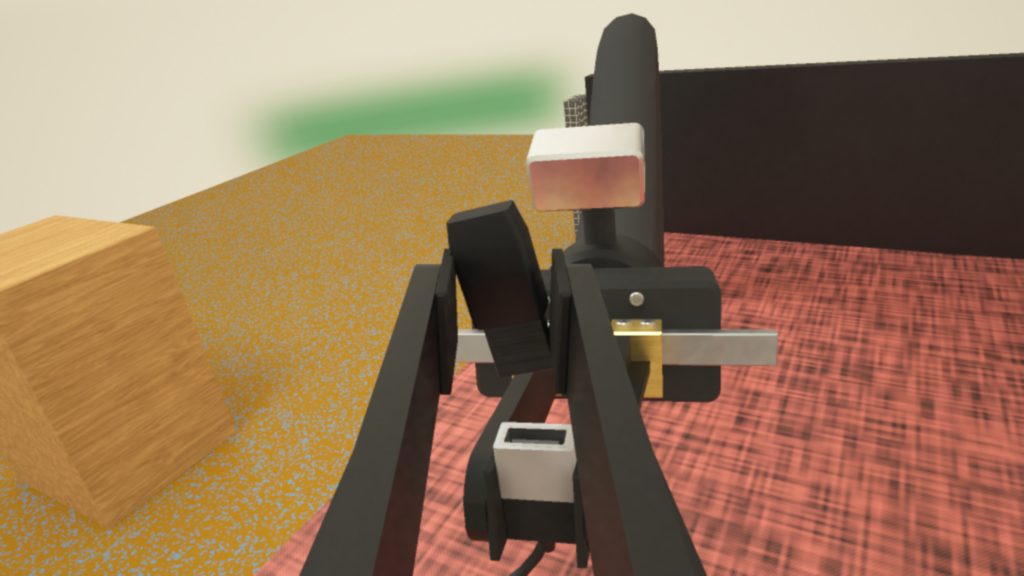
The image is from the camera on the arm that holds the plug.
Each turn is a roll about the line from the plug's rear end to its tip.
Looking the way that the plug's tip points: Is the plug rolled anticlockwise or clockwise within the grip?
Clockwise
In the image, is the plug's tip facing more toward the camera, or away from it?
Away
